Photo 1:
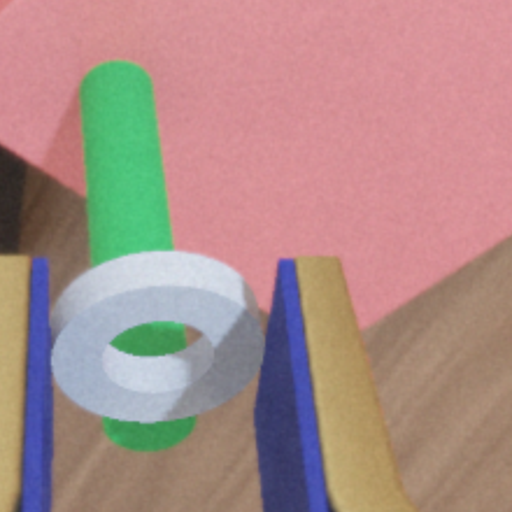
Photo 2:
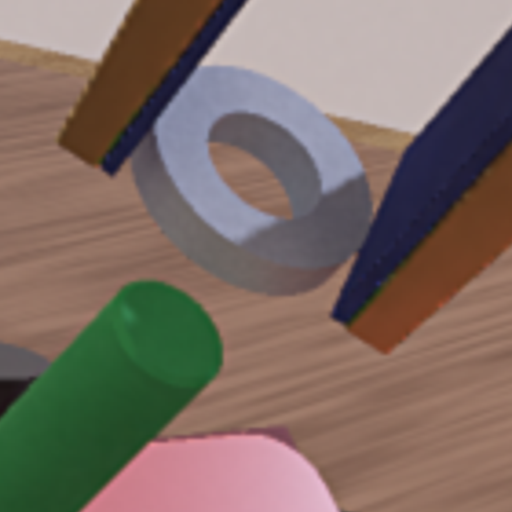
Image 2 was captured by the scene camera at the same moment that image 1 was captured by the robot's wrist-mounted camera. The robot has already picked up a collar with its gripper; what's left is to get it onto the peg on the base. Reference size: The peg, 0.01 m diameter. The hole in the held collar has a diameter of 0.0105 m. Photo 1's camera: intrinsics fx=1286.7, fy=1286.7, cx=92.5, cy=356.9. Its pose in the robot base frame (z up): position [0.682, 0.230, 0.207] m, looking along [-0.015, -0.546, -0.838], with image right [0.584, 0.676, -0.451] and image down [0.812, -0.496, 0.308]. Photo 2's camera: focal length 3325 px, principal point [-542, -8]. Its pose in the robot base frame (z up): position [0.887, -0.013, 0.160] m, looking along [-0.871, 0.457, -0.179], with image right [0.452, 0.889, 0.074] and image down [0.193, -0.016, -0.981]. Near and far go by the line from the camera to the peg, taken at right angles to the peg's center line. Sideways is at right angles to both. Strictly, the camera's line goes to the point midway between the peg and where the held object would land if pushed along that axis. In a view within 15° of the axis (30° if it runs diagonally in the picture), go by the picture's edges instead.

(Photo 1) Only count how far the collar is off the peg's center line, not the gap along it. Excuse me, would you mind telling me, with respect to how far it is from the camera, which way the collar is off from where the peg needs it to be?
Too near the camera

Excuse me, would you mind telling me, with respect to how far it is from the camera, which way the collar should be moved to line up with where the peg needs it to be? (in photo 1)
Farther from the camera
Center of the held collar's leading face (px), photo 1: [154, 322]
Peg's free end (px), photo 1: [150, 428]
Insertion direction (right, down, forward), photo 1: [-0.05, -0.77, 0.63]
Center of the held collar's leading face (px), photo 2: [236, 195]
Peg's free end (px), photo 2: [171, 329]
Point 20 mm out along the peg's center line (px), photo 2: [309, 185]
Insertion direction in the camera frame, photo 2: [-0.36, 0.60, 0.71]
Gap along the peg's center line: 0.1 mm
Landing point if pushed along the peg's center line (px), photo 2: [235, 196]
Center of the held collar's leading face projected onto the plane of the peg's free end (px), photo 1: [154, 320]

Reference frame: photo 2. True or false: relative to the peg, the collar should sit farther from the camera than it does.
False

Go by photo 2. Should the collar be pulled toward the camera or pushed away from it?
pulled
